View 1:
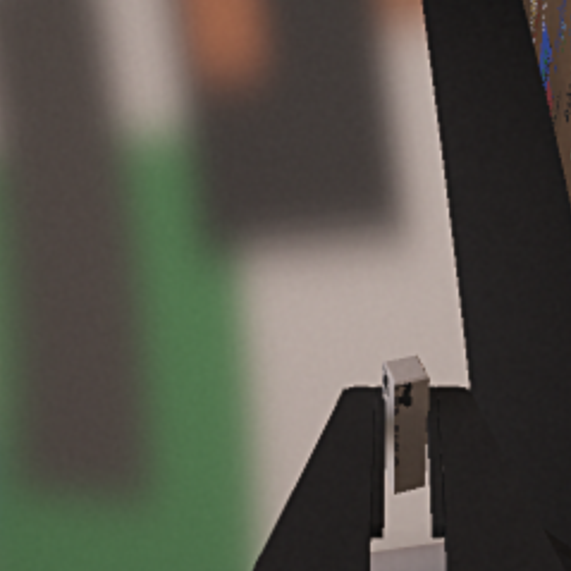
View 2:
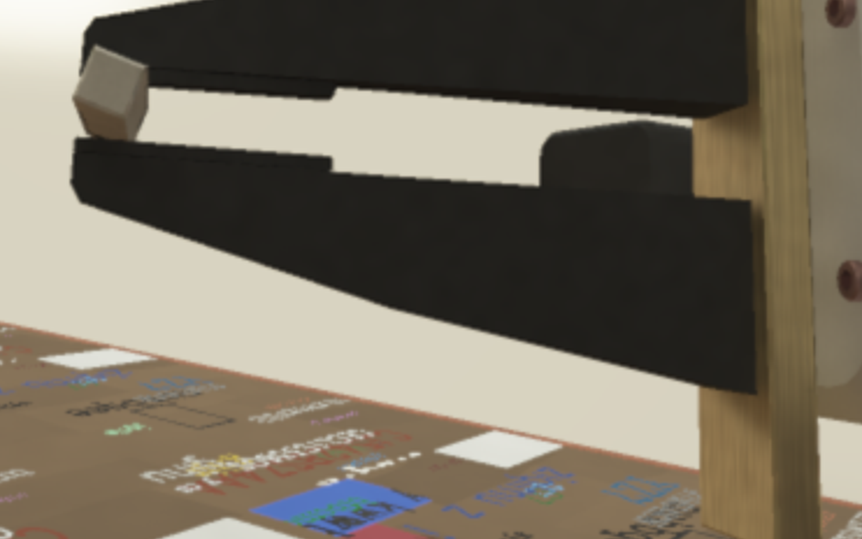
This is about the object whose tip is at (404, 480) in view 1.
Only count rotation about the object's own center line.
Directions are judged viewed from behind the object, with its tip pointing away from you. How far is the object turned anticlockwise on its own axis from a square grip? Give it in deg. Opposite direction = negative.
18
